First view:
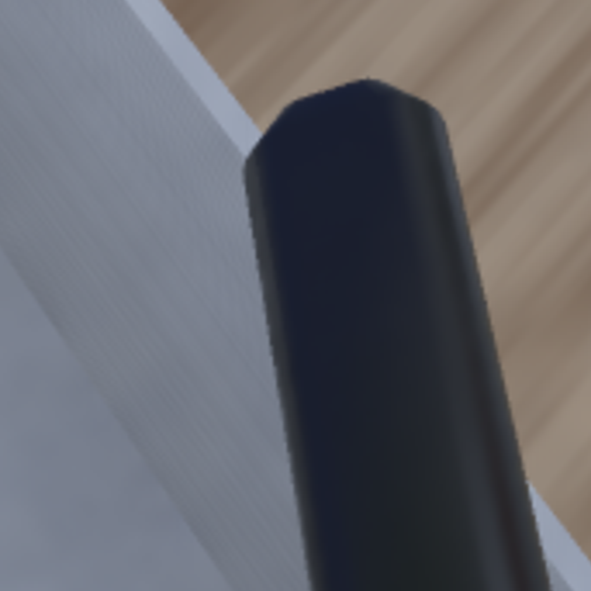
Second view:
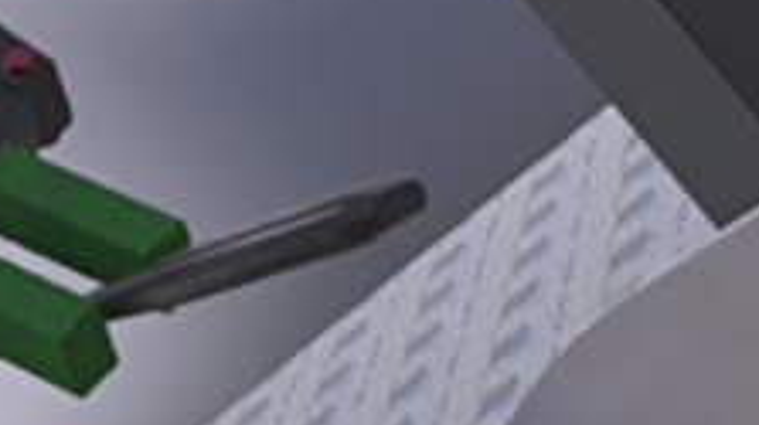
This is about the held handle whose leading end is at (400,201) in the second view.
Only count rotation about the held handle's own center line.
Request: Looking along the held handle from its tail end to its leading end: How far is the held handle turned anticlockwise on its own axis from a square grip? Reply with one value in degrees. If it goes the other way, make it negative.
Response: 17
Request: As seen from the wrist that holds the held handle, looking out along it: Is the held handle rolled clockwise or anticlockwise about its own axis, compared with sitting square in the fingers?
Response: Anticlockwise
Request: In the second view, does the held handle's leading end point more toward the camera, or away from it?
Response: Toward
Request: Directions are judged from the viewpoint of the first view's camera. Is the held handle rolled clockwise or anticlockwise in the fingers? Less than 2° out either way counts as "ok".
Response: Anticlockwise
